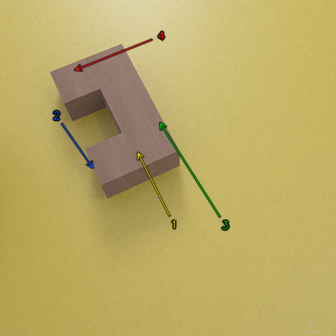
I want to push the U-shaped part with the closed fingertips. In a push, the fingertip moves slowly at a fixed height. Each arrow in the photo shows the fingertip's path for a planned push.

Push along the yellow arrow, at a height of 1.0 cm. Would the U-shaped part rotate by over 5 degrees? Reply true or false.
false

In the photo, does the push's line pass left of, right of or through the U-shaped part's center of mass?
Through it

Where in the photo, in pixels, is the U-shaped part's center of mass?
(119, 117)

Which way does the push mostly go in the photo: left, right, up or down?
up

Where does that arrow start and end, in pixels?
From (169, 215) to (138, 153)
